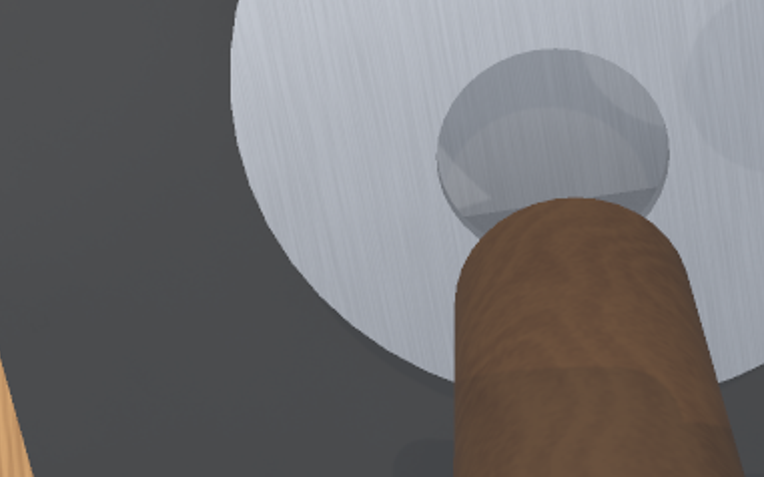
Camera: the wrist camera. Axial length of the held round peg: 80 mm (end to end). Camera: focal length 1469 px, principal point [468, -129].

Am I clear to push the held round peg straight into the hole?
Yes. It's lined up and straight, so push it straight in.
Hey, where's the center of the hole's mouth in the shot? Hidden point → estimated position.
[553, 157]
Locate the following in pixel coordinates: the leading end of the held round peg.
[572, 304]
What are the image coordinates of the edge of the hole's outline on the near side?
[538, 49]
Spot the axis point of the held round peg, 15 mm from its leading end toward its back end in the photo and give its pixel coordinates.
[582, 374]
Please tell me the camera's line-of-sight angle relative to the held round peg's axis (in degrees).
32
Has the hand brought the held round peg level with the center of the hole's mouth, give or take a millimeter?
No
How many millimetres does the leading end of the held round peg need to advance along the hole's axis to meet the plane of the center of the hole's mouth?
40.0 mm
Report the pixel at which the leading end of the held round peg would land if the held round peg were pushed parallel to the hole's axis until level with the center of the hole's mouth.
[552, 161]
